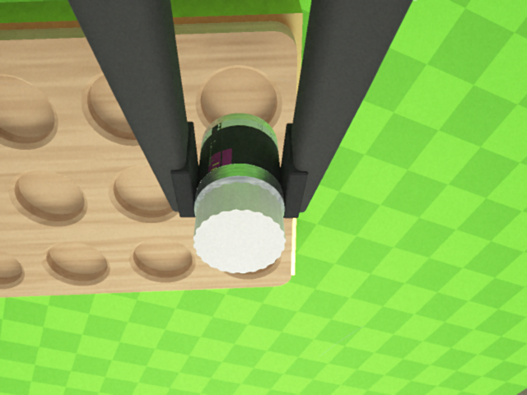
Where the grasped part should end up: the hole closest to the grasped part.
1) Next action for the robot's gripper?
It's lined up and straight, so guide it straight in.
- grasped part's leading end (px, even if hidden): (239, 143)
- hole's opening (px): (239, 105)
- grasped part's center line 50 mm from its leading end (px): (239, 238)
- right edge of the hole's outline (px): (277, 106)
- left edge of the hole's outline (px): (200, 105)
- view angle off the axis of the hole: 29°
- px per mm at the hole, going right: 2.3
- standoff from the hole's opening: 30.6 mm
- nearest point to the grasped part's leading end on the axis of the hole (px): (238, 146)
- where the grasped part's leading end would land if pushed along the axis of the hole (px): (240, 103)
